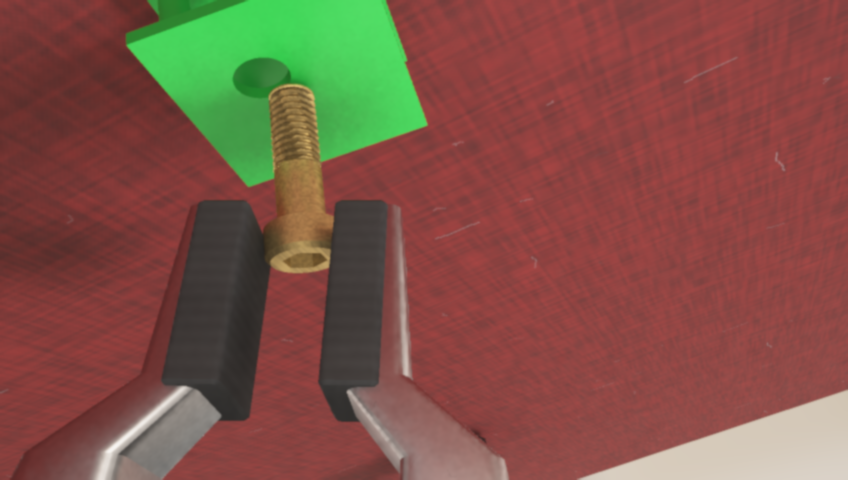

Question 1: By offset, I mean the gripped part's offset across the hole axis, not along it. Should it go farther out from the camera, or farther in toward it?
Farther in toward the camera, 4.4 mm.
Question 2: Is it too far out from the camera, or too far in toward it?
Too far out from the camera, 4.4 mm.
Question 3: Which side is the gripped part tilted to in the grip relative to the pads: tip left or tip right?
Left
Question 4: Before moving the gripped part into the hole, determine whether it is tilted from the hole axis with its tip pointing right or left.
Right
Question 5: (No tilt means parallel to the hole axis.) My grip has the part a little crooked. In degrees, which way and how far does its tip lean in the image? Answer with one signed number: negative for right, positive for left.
-5°
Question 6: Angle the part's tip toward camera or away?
away
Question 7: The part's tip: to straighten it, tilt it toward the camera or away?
Away, by 8°.
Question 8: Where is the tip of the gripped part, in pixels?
(291, 95)
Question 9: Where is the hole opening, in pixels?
(262, 78)
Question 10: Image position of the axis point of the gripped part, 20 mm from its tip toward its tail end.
(300, 199)
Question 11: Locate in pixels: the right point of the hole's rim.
(290, 74)
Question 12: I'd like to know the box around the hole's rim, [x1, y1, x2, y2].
[232, 57, 290, 98]
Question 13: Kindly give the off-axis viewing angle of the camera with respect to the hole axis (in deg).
46
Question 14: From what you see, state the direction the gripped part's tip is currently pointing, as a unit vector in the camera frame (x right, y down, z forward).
[-0.14, -0.92, 0.37]
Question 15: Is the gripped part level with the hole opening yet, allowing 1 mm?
Yes
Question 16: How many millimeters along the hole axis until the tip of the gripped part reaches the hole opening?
0.8 mm
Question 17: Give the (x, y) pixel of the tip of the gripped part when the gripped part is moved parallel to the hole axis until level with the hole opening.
(290, 92)
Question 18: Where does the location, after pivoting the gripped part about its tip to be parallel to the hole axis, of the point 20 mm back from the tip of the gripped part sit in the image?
(310, 189)
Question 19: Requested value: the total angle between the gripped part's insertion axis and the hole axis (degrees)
10
